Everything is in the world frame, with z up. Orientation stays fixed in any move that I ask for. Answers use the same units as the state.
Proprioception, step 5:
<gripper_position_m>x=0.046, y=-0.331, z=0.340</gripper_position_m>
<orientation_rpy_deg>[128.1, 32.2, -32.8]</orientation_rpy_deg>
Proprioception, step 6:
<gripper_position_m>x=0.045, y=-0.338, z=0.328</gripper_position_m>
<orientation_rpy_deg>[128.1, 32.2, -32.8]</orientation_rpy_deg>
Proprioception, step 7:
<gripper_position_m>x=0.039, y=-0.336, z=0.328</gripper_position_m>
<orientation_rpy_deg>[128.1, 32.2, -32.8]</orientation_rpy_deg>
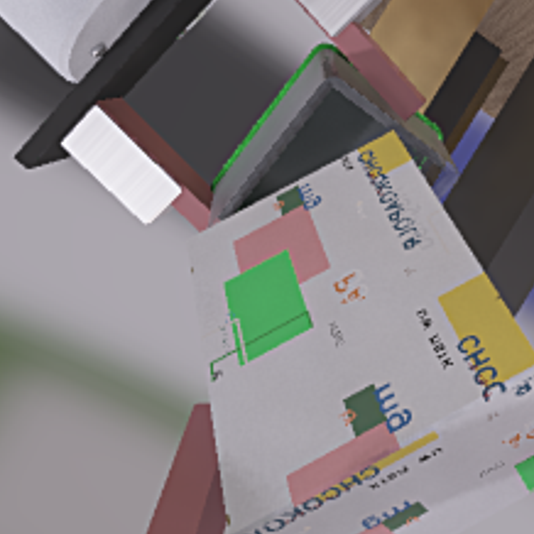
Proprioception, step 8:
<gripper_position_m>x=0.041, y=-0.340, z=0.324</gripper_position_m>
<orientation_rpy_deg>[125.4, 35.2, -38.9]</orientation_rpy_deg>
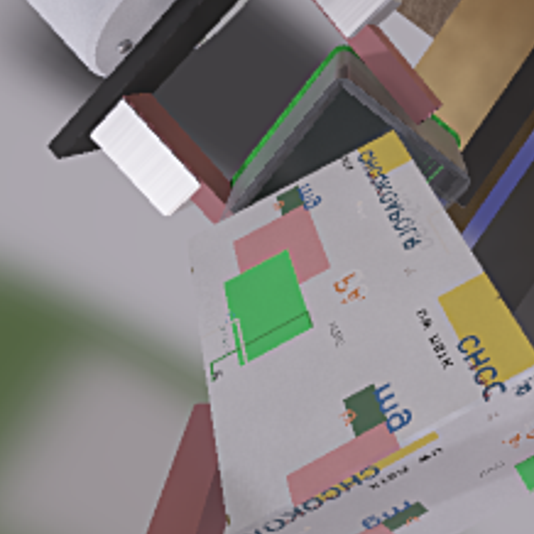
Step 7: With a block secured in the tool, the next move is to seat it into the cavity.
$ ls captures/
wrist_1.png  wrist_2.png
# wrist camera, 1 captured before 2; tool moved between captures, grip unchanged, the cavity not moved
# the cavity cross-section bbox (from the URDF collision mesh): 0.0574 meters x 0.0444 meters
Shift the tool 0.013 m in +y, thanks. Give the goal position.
x=0.041, y=-0.327, z=0.324

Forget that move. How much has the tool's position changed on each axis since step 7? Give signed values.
x=0.002, y=-0.004, z=-0.004
